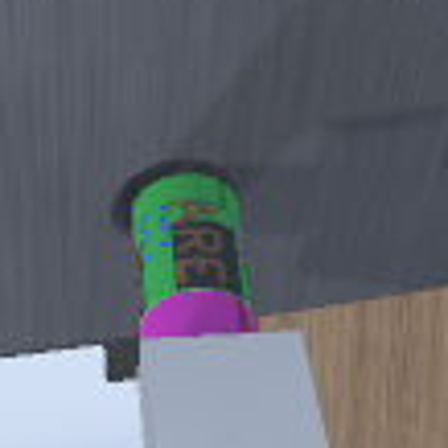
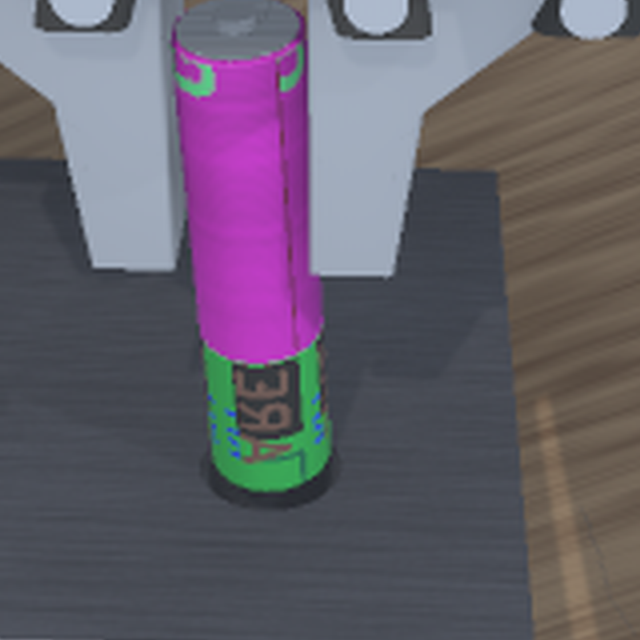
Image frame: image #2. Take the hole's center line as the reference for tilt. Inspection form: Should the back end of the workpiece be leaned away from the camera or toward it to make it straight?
The back end should be leaned 8° away from the camera.
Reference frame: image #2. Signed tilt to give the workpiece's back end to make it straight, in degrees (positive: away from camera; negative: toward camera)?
+8°
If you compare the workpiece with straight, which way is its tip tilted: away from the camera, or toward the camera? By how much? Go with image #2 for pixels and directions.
Away from the camera, 8 degrees
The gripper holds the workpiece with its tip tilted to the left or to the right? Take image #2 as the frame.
The tip is tilted to the right.
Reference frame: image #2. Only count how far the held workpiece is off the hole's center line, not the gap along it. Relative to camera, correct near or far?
Near
